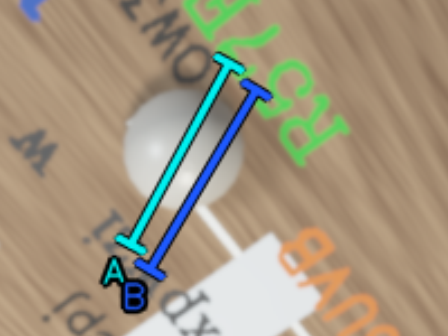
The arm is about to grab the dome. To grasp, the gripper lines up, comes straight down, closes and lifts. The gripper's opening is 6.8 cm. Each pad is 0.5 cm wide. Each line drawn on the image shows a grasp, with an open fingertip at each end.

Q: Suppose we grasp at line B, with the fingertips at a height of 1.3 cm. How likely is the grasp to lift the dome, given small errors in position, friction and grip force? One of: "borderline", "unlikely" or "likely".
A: unlikely
